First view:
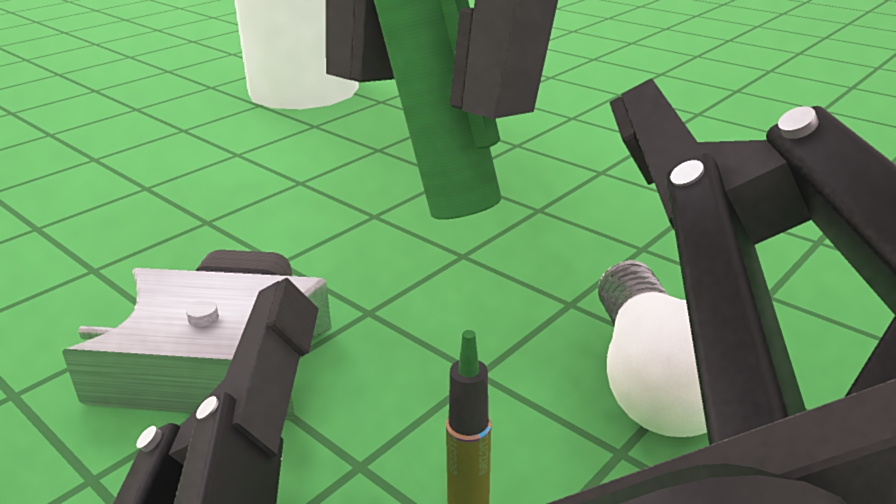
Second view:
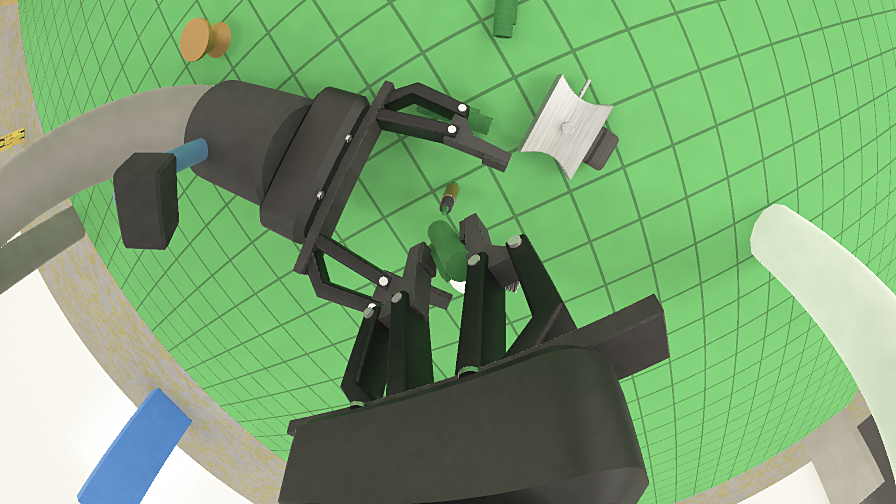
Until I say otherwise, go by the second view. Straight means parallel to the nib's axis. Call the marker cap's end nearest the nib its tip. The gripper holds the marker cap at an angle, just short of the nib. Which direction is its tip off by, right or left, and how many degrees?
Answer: Left, 14 degrees
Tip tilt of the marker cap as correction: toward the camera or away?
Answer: As correction, the tip should be tilted 14° toward the camera.
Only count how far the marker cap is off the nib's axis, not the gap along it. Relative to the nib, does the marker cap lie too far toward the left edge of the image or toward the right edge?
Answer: It lies too far toward the right edge.
